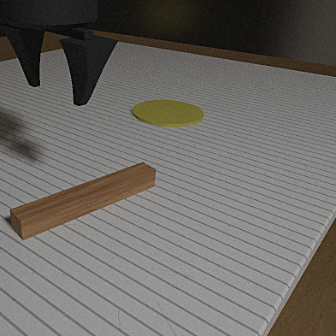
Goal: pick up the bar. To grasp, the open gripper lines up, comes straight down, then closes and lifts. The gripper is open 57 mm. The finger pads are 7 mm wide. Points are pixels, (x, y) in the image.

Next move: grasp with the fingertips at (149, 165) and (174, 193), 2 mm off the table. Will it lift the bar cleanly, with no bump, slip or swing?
No
